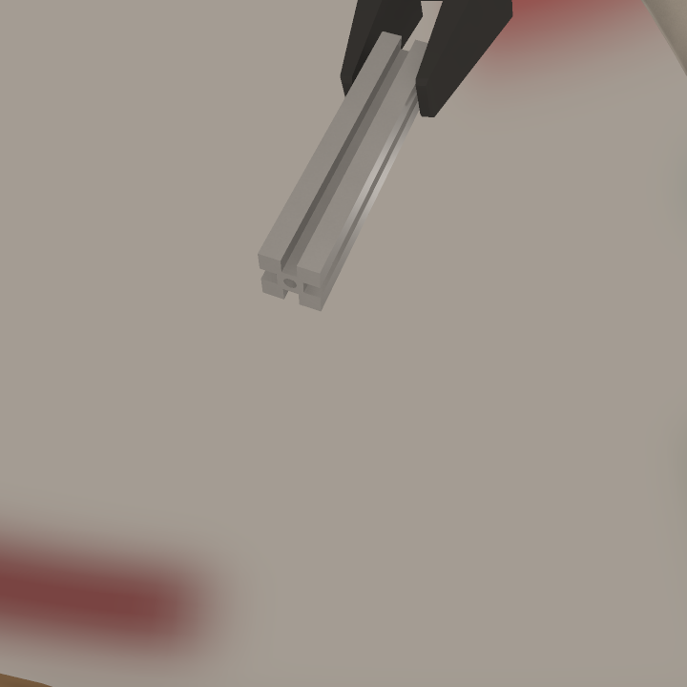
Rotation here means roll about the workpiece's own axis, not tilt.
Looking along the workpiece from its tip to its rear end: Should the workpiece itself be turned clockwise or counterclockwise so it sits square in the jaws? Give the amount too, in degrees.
13° counterclockwise
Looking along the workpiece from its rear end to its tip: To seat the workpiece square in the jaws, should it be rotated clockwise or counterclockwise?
Clockwise
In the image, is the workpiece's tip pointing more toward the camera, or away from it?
Toward
